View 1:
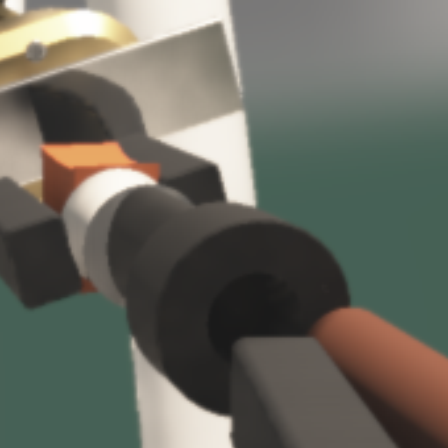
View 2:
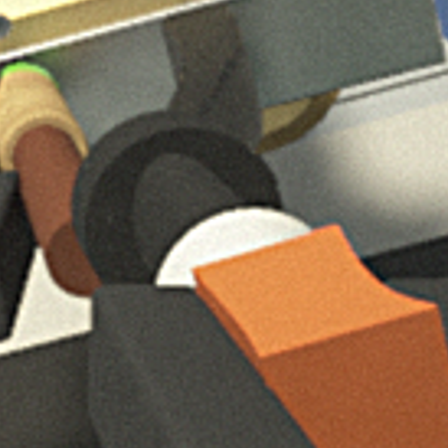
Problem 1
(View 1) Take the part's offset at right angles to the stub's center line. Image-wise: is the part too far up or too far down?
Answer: Too far up

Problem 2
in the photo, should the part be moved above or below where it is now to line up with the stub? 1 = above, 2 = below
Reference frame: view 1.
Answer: 2

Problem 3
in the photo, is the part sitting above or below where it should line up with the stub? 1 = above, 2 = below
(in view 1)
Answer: 1

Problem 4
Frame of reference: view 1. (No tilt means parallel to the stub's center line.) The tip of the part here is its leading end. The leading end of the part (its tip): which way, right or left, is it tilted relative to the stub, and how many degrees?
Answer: Right, 2°

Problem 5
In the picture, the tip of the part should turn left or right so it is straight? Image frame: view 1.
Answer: left

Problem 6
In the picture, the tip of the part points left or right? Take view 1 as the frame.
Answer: right

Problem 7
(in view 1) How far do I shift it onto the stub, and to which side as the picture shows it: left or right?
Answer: 10.2 mm to the right

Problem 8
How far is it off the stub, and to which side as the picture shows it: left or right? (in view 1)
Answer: 10.2 mm to the left

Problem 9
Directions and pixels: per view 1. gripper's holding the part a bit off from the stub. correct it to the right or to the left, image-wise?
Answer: to the right
